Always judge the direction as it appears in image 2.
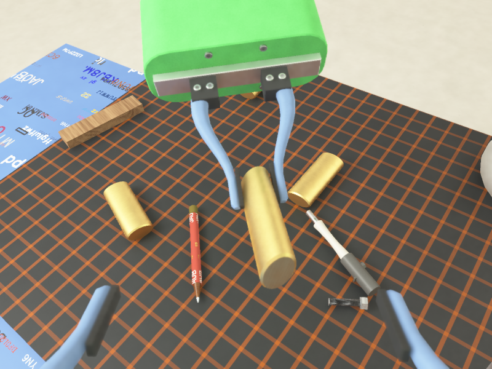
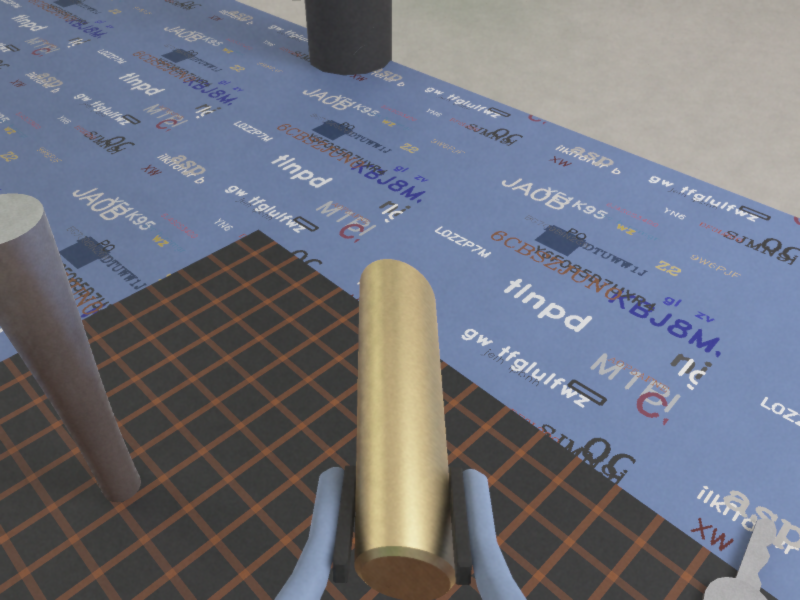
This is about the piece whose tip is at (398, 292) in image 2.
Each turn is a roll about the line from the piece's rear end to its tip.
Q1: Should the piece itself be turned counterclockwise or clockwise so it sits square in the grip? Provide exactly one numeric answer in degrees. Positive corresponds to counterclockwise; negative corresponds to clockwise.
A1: -20
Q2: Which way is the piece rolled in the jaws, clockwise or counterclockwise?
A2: counterclockwise
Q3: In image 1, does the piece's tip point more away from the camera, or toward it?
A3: toward
